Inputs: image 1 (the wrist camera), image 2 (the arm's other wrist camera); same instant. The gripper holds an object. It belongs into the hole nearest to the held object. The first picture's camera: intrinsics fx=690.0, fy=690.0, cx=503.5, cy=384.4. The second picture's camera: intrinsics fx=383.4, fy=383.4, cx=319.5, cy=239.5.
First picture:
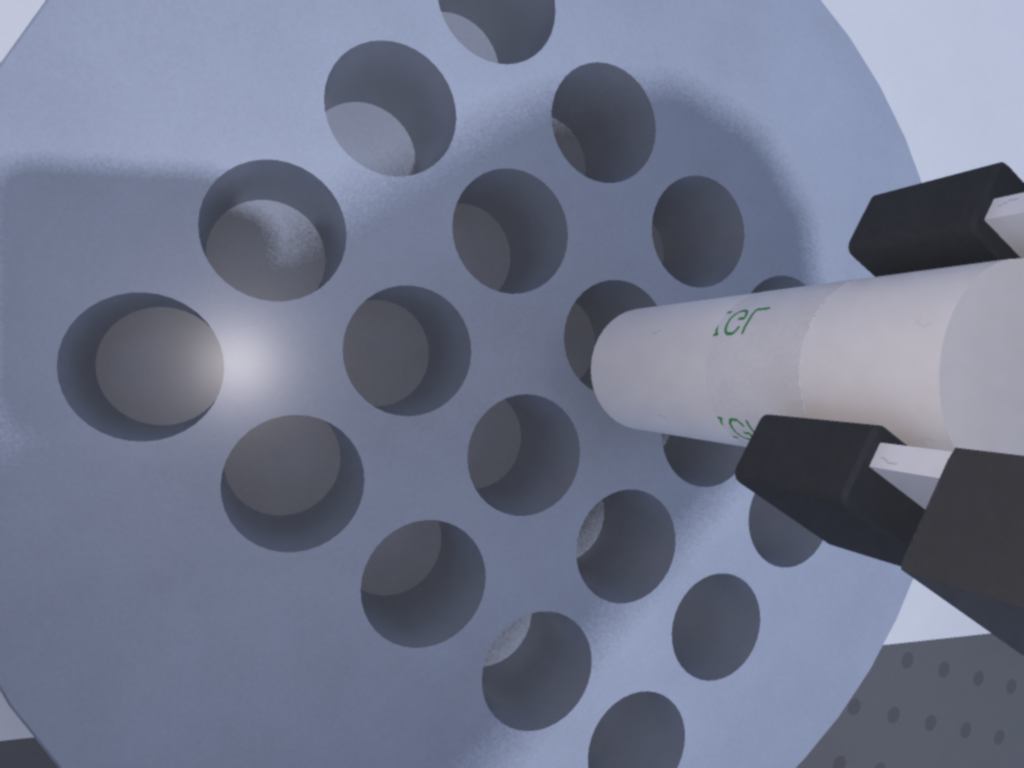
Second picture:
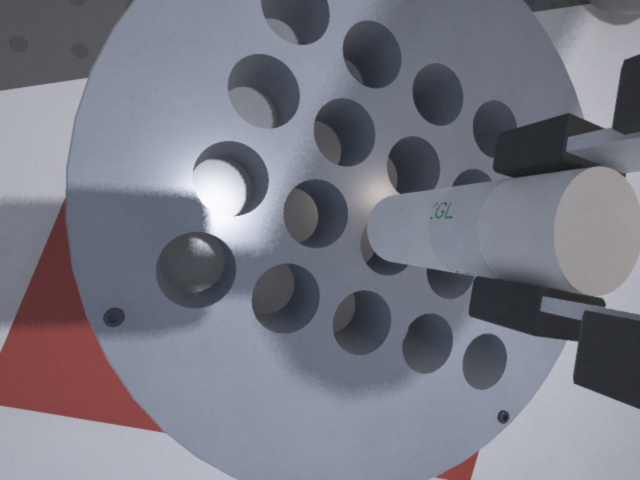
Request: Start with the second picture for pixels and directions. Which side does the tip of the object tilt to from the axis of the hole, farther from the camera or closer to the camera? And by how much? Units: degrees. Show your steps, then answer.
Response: Tip at (395,228)
50 mm back along its center line: (490,230)
If it were straight, that would be at (491,229)
The difference has a component of 0.6 px closer to the camera
At about 2.78 px/mm, that's 0.6 / 2.78 = 0.2 mm
Its tail end leans asin(0.2 / 50) = 0° that way
=> 0°
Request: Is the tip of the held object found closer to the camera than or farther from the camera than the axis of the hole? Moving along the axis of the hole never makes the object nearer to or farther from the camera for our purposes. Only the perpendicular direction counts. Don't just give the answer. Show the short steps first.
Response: The second picture: tip at (395,228), hole at (389,243)
The first picture: tip at (641,369), hole at (616,338)
Let g be the gap along the axis, d the offset away from the second picture's camera, and s the offset downward in the second picture
s ≈ -6.4 mm
In the second picture it looks 2.1 mm out along the axis: 0.51 g + 0.86 d + 0.03 s = 2.1
In the first picture it looks 5.2 mm out along the axis: 0.51 g - 0.77 d + 0.4 s = 5.2
Solving: g = 10.2 mm, d = -3.4 mm
=> closer
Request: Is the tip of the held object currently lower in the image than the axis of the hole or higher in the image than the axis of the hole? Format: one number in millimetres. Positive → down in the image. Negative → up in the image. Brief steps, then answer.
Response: Tip at (395,228), hole at (389,243)
Gap along the axis ≈ 10.2 mm
Pushed straight in, it lands at (382,228)
Its miss has a component of 14.9 px up in the image
Scale that way ≈ 2.33 px/mm
Offset = 14.9 / 2.33 = 6.4 mm
=> -6.4
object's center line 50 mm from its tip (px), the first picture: (817,371)
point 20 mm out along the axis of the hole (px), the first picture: (665,335)
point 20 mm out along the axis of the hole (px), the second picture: (416,245)
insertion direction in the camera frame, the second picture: [-0.35, -0.03, 0.94]
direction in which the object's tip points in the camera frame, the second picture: [-0.35, -0.04, 0.94]
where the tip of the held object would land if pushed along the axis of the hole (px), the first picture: (618,368)
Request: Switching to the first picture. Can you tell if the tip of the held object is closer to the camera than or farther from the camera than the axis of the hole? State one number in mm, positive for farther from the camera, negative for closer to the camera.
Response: 0.4
